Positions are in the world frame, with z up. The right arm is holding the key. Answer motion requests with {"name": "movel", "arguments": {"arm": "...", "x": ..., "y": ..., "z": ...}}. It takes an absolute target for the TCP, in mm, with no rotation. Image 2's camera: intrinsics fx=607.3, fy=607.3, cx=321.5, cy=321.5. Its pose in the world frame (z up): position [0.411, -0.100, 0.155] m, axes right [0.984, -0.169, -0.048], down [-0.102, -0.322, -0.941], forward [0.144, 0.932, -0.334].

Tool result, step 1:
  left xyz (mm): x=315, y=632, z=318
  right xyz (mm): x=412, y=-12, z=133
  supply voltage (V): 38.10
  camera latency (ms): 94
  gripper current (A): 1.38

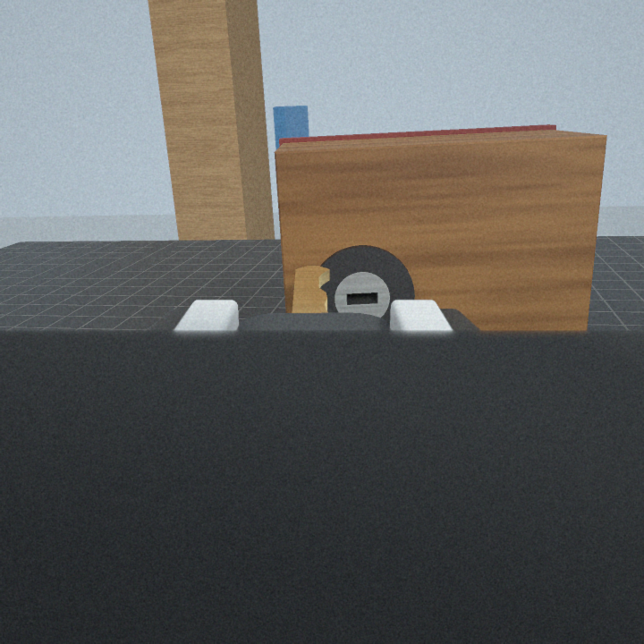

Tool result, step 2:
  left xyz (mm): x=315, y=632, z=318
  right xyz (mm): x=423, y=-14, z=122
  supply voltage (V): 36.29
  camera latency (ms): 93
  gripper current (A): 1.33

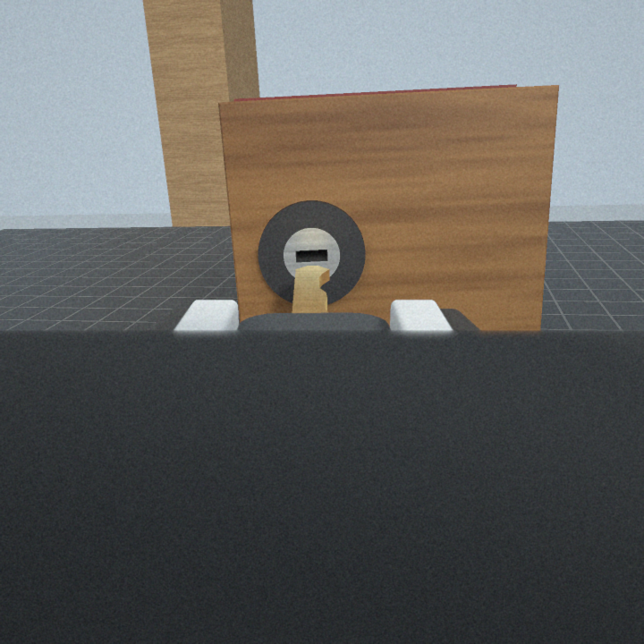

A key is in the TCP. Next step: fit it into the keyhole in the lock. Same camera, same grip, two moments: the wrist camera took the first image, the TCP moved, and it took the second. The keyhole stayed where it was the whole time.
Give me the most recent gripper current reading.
1.33 A
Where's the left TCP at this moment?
x=315, y=632, z=318
